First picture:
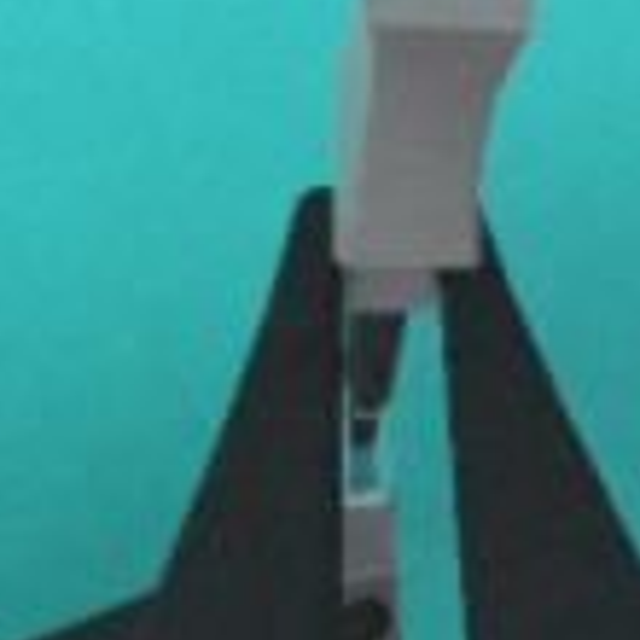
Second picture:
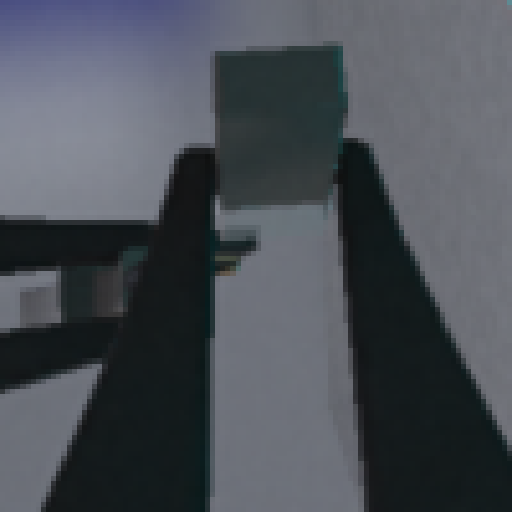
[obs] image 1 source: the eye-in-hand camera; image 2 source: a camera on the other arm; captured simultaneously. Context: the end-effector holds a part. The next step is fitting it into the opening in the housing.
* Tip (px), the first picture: (361, 415)
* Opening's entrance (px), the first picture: (362, 459)
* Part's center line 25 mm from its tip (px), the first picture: (385, 274)
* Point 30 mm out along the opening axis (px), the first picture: (349, 224)
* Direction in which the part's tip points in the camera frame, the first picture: [-0.20, 0.62, 0.76]
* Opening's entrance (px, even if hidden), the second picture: (270, 209)
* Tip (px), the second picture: (229, 238)
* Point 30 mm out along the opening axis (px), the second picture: (265, 279)
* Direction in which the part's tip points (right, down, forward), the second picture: [0.43, -0.28, -0.86]
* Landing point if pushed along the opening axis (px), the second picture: (228, 211)
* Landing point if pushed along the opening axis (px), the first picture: (365, 492)
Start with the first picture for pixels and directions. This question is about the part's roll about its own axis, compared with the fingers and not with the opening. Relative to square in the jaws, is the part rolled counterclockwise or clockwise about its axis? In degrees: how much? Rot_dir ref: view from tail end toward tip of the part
1 deg clockwise
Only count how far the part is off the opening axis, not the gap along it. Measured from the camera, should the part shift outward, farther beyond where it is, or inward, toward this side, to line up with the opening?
Outward
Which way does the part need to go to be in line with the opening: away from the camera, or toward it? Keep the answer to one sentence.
It needs to go away from the camera.
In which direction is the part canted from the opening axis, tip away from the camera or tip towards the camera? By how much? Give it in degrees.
17 deg away
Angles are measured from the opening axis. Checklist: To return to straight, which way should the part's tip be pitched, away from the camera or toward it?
The tip should be pitched 17° toward the camera.
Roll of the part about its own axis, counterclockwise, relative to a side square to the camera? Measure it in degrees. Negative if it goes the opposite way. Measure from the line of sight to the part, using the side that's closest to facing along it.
+9
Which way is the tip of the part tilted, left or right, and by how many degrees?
Left, 6 degrees
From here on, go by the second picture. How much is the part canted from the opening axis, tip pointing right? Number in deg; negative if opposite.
+18
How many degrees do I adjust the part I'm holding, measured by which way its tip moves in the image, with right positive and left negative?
-18°
